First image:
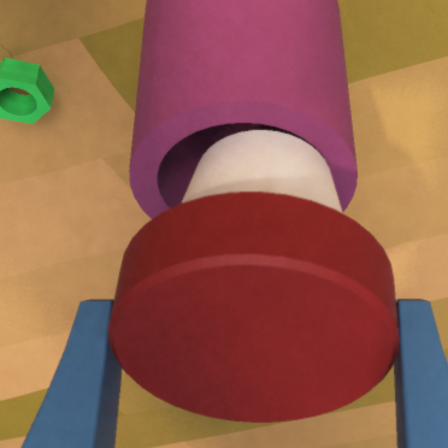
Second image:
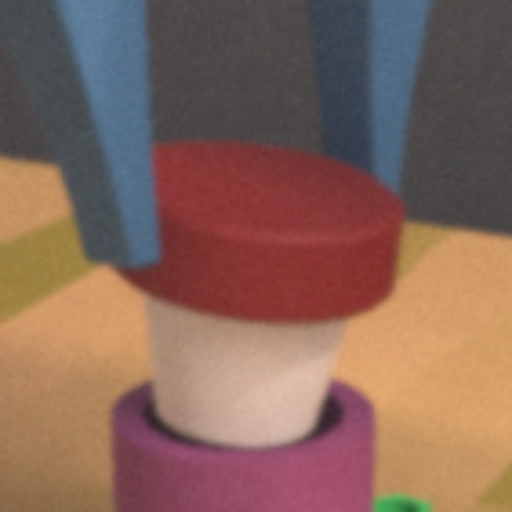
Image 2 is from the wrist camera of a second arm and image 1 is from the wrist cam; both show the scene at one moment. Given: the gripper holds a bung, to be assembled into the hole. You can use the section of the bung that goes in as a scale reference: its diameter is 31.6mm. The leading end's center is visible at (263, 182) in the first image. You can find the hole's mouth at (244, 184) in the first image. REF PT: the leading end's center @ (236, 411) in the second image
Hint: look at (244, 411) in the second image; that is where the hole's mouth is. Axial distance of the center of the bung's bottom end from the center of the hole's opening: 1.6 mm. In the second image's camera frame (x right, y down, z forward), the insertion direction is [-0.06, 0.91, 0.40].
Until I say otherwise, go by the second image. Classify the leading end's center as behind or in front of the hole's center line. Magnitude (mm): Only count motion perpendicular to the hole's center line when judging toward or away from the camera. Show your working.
The second image: leading end at (236, 411), hole at (244, 411)
The first image: leading end at (263, 182), hole at (244, 184)
Let g be the gap along the axis, d the offset away from the second image's camera, and s the offset to the right in the second image
s ≈ -1.3 mm
In the second image it looks 0.0 mm out along the axis: 0.93 g + 0.38 d = 0.0
In the first image it looks 3.5 mm across the axis (right is positive): -0.62 d - 0.78 s = 3.5
Solving: g = 1.6 mm, d = -4.0 mm
So: 4.0 mm in front
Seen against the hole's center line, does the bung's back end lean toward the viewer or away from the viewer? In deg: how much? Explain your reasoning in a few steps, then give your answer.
If it were straight, the bung would be seen about 68° from end-on
It's seen about 66° from end-on
Its back end leans 68 - 66 = 2° toward the viewer, so its leading end points away from the viewer
So: 2° toward
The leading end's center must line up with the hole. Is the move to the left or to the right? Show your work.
Leading end at (236, 411), hole at (244, 411)
Gap along the axis ≈ 1.6 mm
Pushed straight in, it lands at (236, 421)
Its miss has a component of 8.2 px to the left
Scale that way ≈ 6.36 px/mm
Offset = 8.2 / 6.36 = 1.3 mm
So: right
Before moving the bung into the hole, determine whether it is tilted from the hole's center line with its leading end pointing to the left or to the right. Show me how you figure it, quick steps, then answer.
Leading end at (236, 411)
30 mm back along its center line: (255, 233)
If it were straight, that would be at (233, 229)
The difference has a component of 21.8 px to the right
At about 6.68 px/mm, that's 21.8 / 6.68 = 3.3 mm
Its back end leans asin(3.3 / 30) = 6° that way, so its leading end points to the left
So: left
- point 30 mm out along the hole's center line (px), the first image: (245, 323)
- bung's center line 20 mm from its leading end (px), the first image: (259, 266)
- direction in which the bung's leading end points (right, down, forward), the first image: [0.00, -0.77, 0.64]
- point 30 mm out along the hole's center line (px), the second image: (242, 231)
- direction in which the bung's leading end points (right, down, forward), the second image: [-0.17, 0.89, 0.42]
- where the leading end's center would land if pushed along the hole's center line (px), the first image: (263, 176)
